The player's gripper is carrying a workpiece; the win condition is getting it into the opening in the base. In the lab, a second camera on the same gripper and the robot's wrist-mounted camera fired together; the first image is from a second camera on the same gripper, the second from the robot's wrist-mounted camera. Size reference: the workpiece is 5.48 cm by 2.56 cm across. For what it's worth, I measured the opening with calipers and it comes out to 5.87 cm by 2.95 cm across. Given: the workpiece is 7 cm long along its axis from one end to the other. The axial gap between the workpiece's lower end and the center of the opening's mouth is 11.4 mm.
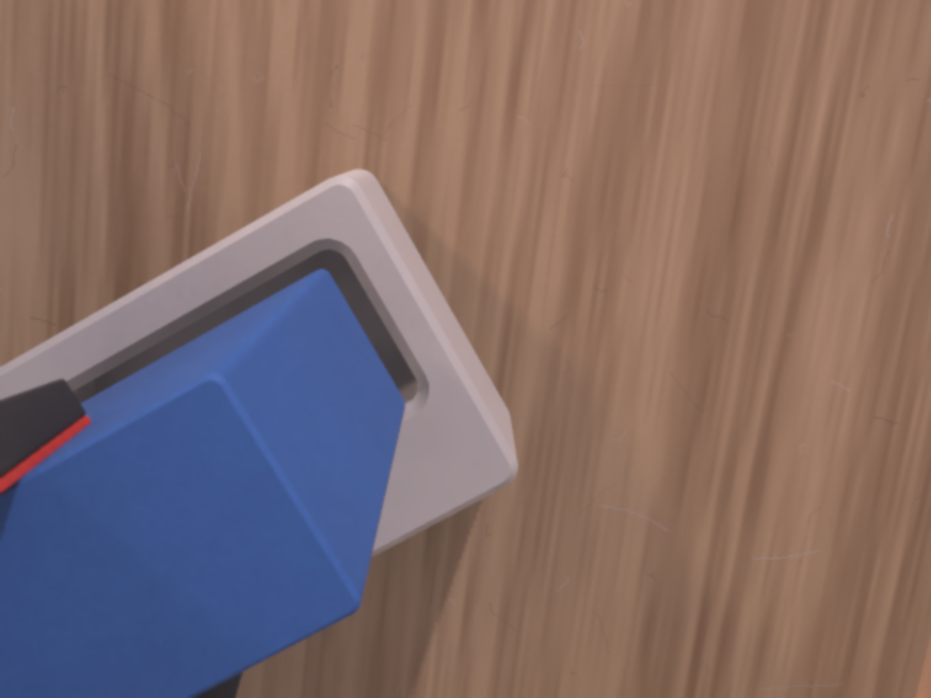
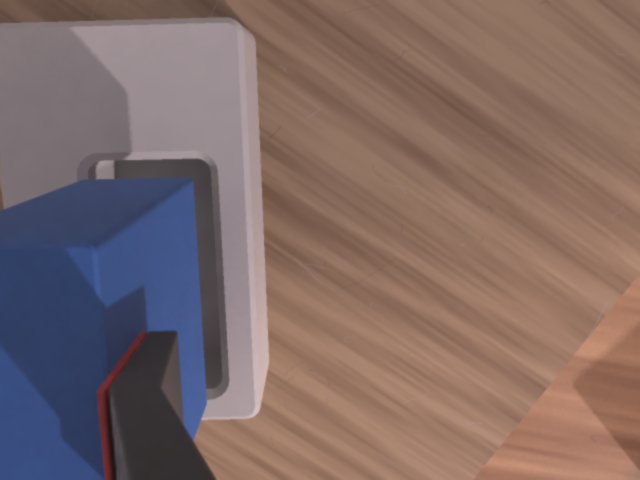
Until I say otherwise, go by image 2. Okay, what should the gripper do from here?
It's lined up and straight, so push it straight in.
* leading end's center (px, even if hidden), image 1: (217, 420)
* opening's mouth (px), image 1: (228, 405)
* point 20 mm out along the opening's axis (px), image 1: (199, 440)
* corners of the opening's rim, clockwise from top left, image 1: (33, 413), (334, 243), (424, 397), (129, 557)
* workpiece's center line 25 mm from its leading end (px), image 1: (173, 471)
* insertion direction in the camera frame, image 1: [0.00, -0.21, 0.98]
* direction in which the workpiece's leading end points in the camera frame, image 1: [0.00, -0.20, 0.98]
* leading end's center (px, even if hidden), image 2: (144, 297)
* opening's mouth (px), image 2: (155, 280)
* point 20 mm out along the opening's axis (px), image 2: (134, 304)
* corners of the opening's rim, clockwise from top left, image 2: (83, 161), (208, 158), (222, 392), (105, 394)
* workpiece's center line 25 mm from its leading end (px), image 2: (113, 333)
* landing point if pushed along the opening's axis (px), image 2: (156, 284)
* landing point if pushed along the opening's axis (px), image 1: (232, 402)
